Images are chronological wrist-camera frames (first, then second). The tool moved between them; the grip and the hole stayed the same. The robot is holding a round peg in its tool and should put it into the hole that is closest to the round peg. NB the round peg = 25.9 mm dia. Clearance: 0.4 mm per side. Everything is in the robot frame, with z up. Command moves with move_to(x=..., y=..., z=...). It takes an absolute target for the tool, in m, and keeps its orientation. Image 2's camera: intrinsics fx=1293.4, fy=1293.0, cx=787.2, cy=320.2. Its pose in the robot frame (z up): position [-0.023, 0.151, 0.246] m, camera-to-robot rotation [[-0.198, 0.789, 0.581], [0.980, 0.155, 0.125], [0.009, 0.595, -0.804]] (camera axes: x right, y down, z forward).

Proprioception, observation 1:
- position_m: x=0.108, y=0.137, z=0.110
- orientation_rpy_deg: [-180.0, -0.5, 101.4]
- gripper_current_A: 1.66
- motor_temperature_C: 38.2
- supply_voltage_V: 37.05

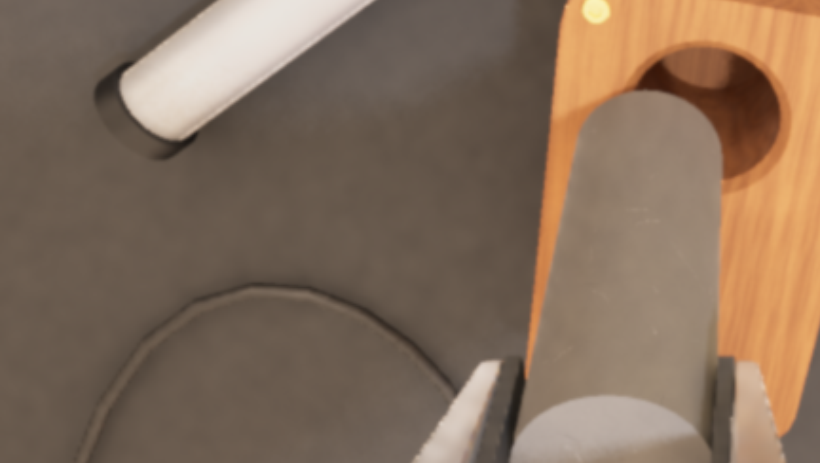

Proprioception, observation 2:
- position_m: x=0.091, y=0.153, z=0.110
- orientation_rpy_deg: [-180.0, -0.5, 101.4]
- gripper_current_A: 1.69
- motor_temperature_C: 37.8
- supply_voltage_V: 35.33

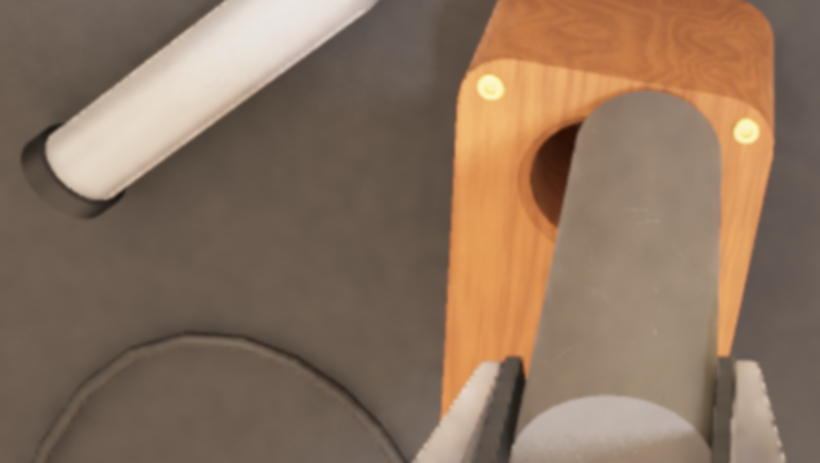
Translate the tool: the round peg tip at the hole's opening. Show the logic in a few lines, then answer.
Now at x=0.091, y=0.153, z=0.110
Move by x=0.010, y=-0.007, z=-0.002
x: 0.091 + 0.010 = 0.101
y: 0.153 - 0.007 = 0.146
z: 0.110 - 0.002 = 0.108
=> move_to(x=0.101, y=0.146, z=0.108)
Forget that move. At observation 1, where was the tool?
x=0.108, y=0.137, z=0.110
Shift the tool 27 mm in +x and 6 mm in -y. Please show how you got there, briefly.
Now at x=0.091, y=0.153, z=0.110
Move by x=0.027, y=-0.006, z=0.000
x: 0.091 + 0.027 = 0.118
y: 0.153 - 0.006 = 0.147
z: 0.110 + 0.000 = 0.110
=> move_to(x=0.118, y=0.147, z=0.110)
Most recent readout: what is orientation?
[-180.0, -0.5, 101.4]
